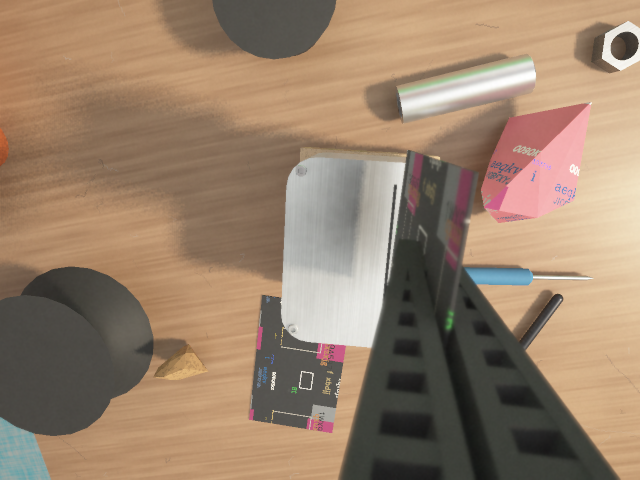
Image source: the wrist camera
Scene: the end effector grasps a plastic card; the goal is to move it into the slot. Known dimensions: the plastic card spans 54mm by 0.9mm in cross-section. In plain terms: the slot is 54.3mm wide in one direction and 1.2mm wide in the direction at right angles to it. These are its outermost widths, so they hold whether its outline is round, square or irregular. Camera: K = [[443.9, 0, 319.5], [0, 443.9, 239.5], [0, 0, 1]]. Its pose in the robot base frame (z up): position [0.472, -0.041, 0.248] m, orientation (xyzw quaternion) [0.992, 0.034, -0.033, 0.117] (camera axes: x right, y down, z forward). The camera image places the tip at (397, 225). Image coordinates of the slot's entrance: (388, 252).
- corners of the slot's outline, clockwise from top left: (393, 187), (396, 187), (384, 313), (381, 313)
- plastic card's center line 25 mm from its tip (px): (406, 242)
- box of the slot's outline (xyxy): [381, 187, 396, 313]
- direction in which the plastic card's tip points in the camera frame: [0.07, -0.24, 0.97]
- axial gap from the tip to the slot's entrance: 14 mm
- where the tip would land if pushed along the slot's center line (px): (394, 218)
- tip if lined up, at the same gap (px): (391, 262)

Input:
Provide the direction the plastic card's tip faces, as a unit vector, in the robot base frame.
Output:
[-0.01, 0.01, -1.00]

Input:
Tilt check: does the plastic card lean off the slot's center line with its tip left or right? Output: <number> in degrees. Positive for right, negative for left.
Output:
0

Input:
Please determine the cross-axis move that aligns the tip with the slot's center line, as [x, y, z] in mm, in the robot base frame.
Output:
[-0.8, -13.9, 0.0]

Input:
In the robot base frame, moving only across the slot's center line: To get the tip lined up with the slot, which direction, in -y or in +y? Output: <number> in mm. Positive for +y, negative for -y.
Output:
-14

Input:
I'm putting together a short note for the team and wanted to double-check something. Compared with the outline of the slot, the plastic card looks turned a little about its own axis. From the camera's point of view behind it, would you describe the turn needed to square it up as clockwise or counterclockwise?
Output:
Counterclockwise

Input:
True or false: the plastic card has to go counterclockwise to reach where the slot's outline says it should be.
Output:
True.

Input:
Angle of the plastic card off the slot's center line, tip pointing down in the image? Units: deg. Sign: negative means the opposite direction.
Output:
-1

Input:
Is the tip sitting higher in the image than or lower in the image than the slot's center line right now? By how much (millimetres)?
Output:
14 mm higher

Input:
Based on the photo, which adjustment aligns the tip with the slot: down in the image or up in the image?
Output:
down

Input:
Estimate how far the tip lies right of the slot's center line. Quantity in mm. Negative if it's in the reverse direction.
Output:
2
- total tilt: 1 degree
